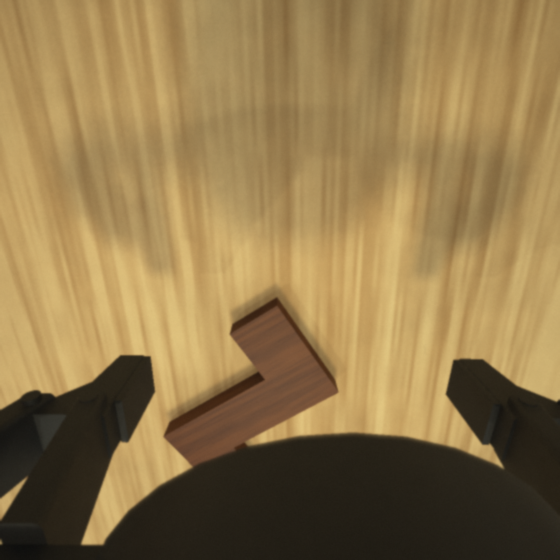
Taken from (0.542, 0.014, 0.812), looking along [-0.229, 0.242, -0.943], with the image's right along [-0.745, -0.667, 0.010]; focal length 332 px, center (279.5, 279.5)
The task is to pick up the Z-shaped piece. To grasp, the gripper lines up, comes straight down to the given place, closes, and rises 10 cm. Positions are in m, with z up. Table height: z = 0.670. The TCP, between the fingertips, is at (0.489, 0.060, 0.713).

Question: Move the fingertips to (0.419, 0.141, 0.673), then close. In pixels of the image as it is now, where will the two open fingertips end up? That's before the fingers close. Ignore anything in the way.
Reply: (199, 491) and (379, 491)

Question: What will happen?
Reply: It slips out as the fingers close.
